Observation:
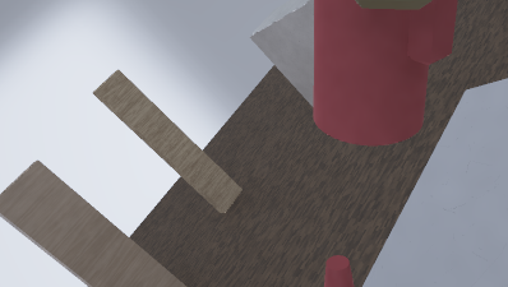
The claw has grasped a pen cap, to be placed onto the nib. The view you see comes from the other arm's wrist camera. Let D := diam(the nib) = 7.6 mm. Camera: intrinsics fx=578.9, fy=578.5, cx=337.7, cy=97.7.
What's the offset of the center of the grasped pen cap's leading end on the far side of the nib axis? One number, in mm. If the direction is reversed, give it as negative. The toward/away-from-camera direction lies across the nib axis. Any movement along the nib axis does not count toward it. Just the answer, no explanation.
9
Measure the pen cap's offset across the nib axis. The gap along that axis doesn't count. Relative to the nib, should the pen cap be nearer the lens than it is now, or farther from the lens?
Nearer
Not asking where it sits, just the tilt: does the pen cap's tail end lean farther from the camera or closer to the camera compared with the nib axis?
Closer
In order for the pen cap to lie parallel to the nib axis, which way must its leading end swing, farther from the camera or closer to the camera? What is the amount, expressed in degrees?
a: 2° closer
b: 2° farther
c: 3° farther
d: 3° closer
d
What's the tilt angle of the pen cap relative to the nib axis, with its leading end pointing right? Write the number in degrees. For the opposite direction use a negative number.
-4
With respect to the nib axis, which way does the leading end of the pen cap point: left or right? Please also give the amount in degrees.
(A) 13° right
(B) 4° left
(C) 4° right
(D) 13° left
B
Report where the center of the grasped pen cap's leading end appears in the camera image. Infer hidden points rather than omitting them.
(368, 119)
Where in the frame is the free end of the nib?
(337, 262)
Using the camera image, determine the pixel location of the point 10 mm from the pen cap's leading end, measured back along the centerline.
(372, 28)
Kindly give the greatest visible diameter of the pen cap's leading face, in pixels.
109 px
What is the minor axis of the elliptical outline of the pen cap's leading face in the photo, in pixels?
51 px
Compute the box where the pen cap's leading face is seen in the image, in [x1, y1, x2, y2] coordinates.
[313, 95, 422, 147]
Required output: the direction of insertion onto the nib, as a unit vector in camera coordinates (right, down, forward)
[0.05, 0.92, 0.38]
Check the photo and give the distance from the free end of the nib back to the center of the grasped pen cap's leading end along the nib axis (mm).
11 mm
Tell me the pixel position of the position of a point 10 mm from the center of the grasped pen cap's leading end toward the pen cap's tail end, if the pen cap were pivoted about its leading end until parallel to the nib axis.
(365, 26)
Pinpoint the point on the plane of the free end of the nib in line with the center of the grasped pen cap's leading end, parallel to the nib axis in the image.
(370, 209)
